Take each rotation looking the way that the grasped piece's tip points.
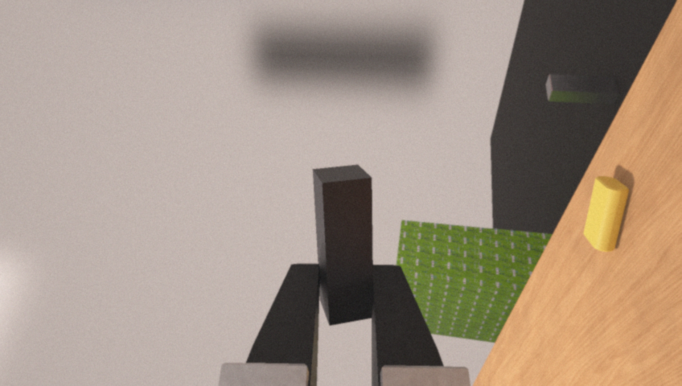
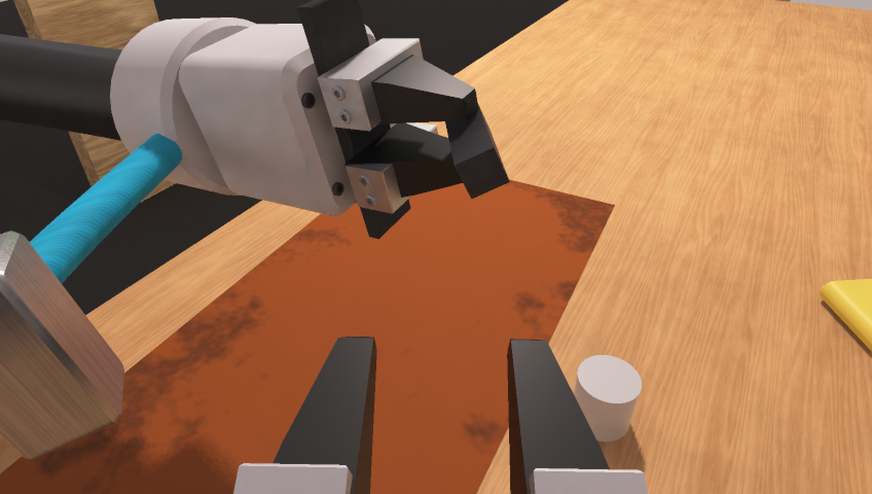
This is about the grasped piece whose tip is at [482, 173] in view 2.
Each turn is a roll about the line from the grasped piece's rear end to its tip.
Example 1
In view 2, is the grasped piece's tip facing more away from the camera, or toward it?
Toward
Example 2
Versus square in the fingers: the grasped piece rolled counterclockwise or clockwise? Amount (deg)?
Clockwise, 15 degrees
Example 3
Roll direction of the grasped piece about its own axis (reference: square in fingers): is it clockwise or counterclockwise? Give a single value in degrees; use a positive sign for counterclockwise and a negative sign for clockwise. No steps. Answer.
-15
